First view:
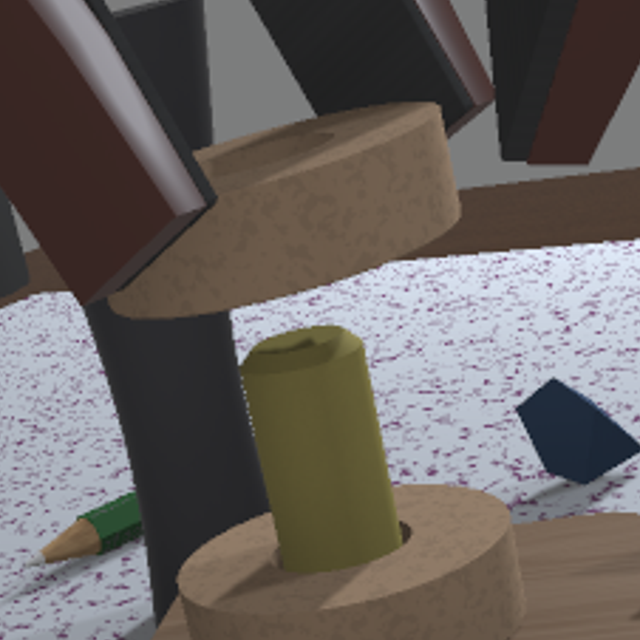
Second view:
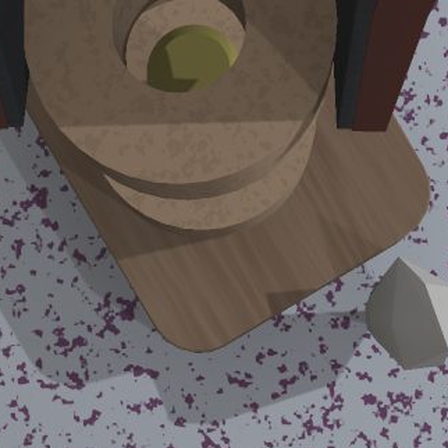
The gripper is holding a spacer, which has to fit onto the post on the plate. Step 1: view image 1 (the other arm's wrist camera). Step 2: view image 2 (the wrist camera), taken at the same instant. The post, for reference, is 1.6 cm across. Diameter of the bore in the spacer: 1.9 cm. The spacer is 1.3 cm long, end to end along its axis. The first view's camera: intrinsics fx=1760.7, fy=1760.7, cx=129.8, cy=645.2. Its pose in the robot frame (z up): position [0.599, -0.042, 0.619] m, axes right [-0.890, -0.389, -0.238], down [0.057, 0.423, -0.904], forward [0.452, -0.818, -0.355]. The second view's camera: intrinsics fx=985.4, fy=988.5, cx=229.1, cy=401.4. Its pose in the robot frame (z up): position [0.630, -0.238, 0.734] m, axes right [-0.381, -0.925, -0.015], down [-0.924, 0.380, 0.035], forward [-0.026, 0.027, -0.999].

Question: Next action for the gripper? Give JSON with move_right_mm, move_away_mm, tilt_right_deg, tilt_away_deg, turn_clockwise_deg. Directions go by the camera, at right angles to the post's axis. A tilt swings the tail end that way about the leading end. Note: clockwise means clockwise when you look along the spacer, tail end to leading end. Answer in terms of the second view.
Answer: {"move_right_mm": 0.6, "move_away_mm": 0.8, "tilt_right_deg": 2, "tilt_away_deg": -1, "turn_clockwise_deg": 0}
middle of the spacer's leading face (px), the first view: (283,259)
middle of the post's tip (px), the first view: (297,339)
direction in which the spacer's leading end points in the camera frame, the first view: [0.27, 0.89, 0.37]
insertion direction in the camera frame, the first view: [0.24, 0.90, 0.35]
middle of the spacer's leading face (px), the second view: (187,54)
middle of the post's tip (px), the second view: (193,69)
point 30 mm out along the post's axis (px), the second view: (182,1)
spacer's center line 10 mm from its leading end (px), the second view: (180,31)
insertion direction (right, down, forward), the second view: [0.02, -0.03, 1.00]
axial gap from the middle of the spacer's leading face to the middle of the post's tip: 10.4 mm
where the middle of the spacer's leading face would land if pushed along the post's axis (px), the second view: (190,75)
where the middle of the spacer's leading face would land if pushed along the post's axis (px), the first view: (300,340)
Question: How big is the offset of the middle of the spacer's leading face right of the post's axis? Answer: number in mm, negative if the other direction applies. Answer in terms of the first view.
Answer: 0.3
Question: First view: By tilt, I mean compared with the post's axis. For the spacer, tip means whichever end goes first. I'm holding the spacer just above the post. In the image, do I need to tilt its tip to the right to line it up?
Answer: No
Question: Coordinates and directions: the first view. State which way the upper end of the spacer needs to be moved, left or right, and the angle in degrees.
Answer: Right, 2 degrees
